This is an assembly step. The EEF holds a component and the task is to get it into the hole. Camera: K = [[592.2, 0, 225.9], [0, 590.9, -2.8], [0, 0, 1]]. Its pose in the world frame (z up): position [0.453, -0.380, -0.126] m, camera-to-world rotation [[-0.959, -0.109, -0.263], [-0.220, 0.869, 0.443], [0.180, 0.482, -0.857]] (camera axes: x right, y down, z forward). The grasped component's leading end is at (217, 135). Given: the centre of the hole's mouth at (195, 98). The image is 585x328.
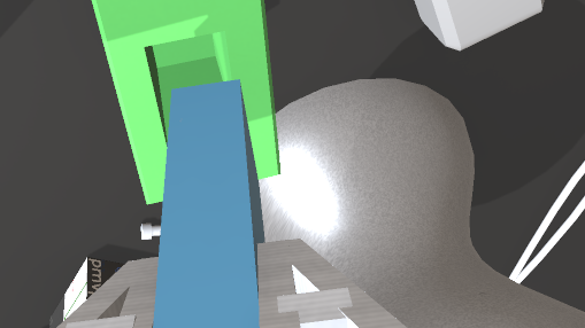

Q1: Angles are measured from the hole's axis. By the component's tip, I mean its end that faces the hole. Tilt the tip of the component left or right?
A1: Left
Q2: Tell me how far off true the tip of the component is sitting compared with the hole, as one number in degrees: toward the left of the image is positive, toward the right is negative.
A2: -8°
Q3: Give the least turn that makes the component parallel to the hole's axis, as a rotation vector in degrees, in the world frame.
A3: [2, -8, 0]
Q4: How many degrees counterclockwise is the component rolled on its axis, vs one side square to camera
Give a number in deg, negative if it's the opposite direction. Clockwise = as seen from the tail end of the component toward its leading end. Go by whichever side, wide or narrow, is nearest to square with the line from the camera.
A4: 8
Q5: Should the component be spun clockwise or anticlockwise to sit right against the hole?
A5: clockwise
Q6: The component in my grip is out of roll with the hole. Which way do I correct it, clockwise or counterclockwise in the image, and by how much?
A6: Clockwise, by 2°.
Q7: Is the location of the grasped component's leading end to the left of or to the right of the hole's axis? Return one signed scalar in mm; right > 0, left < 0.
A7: 2
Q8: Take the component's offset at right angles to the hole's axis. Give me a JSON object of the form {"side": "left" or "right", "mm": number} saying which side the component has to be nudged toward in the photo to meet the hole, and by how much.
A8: {"side": "left", "mm": 2}
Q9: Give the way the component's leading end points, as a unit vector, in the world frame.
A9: [-0.14, -0.04, -0.99]
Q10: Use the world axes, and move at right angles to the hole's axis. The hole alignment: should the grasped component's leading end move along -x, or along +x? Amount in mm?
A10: +x, 2 mm
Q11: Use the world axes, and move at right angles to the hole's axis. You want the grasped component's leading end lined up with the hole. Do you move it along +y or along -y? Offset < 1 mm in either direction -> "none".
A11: none
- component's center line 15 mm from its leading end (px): (219, 220)
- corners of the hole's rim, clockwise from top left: (144, 47), (224, 30), (240, 142), (169, 158)
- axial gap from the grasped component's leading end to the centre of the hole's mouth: 9 mm
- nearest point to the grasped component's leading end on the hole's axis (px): (204, 138)
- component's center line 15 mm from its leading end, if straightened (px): (238, 219)
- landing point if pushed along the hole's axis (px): (207, 95)
